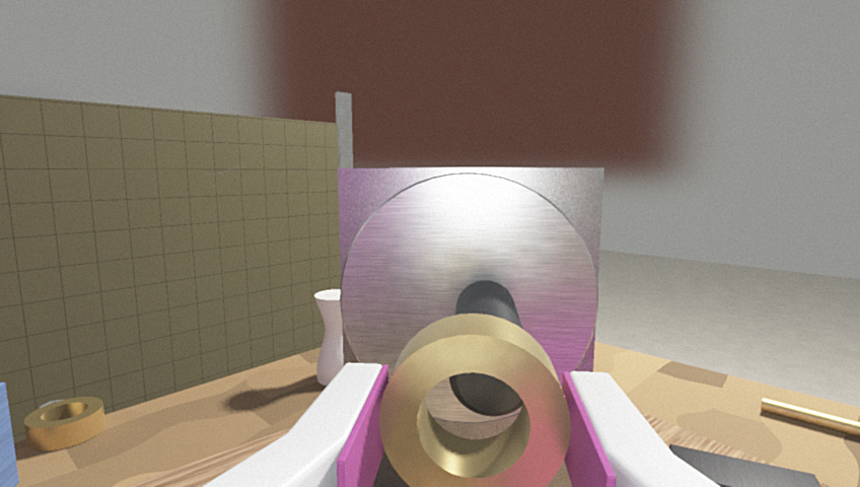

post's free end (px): [492, 379]
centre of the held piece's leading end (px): [473, 393]
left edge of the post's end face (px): [456, 380]
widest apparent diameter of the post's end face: 72 px
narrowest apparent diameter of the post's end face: 68 px
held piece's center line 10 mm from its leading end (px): [473, 415]
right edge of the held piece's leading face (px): [558, 391]
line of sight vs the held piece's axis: 26°
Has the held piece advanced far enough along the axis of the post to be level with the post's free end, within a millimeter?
no
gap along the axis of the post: 8.7 mm
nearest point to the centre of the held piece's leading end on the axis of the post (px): [494, 395]
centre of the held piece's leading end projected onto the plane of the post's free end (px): [473, 376]
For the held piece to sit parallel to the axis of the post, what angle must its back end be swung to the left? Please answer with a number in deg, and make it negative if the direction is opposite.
-1
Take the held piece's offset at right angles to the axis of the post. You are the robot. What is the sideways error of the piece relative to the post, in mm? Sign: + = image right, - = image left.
-4.6 mm
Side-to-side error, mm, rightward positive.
-4.6 mm
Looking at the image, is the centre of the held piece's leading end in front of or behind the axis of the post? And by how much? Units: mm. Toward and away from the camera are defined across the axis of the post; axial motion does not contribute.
0.7 mm in front
